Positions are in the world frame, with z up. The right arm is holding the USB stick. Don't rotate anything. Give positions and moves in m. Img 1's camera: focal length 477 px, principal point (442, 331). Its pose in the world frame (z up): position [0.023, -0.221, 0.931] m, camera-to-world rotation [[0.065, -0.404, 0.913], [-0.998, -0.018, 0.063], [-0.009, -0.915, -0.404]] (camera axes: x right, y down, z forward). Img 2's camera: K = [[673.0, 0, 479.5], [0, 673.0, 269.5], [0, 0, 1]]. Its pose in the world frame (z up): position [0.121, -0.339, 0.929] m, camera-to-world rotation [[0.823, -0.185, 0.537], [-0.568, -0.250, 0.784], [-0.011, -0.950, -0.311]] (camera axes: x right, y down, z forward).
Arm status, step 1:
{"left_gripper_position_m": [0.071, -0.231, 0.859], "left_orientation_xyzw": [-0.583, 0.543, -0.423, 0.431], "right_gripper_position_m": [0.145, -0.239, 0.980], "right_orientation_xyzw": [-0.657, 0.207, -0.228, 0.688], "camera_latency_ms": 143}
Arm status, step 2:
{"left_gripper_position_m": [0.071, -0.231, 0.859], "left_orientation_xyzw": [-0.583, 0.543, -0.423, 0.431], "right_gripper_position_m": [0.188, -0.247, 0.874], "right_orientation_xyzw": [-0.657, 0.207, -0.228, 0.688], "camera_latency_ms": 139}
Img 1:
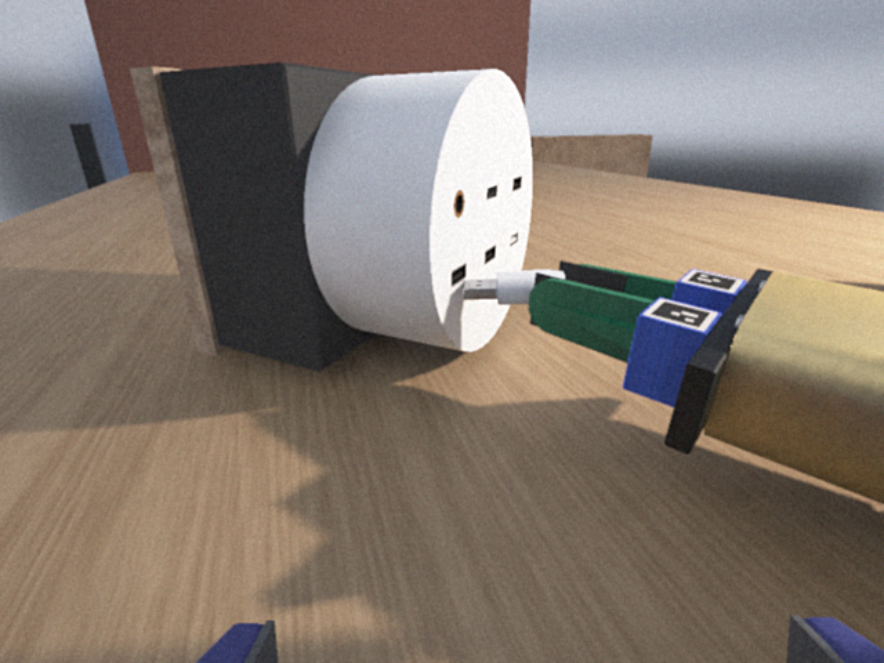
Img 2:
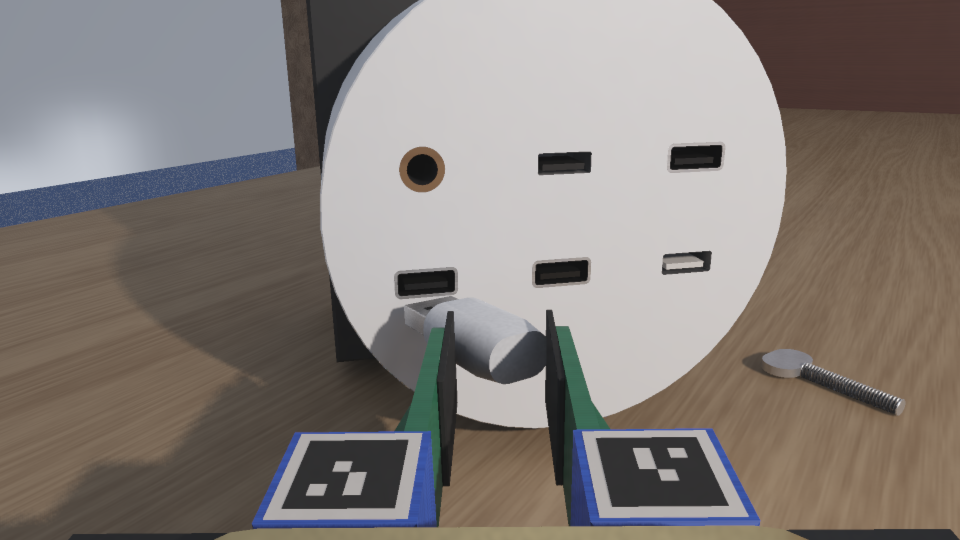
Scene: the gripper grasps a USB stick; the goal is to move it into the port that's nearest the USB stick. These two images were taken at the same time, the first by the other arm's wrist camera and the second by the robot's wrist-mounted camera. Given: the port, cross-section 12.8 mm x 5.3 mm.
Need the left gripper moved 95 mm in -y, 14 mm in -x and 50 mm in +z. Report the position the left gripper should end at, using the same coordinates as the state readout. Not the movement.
[0.057, -0.326, 0.909]
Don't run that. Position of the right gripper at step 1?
[0.145, -0.239, 0.980]
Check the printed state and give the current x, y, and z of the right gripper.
[0.188, -0.247, 0.874]
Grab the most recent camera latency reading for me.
139 ms
